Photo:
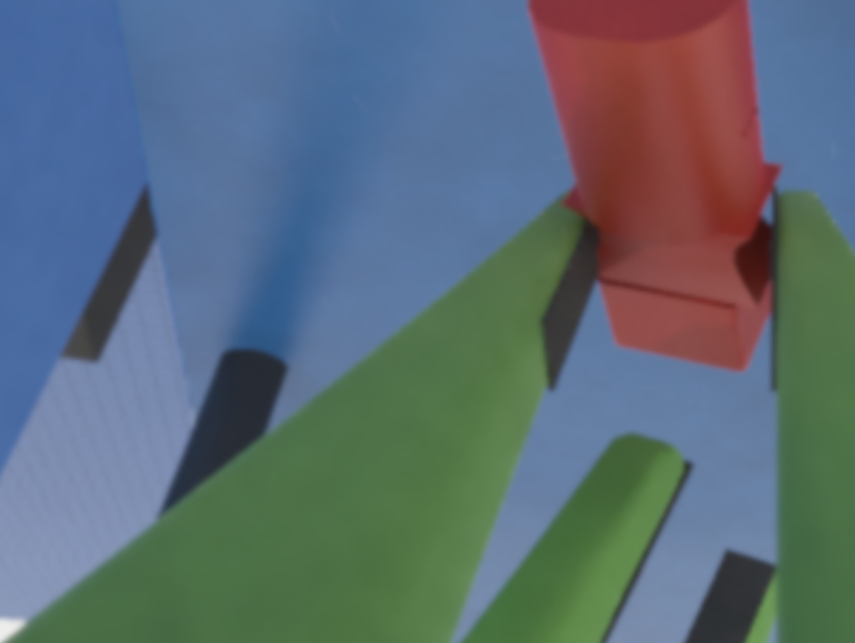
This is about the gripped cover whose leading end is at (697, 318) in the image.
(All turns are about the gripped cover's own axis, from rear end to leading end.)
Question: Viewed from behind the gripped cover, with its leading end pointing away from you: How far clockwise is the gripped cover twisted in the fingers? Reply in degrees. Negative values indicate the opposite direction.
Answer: 17.3
